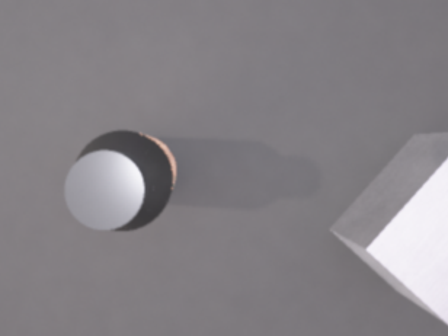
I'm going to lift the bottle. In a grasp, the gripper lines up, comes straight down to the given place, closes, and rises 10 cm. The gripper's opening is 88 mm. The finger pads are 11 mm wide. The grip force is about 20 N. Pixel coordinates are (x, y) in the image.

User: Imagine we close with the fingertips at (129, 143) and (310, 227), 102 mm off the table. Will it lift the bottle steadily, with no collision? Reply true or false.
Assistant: false
